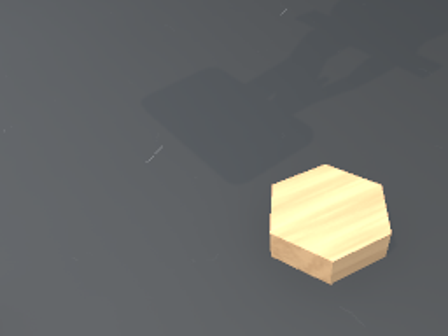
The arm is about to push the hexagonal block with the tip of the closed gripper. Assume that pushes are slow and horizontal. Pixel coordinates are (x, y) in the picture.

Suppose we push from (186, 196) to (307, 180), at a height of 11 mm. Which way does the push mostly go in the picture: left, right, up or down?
right

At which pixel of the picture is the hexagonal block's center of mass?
(327, 219)

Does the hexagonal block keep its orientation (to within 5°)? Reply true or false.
false
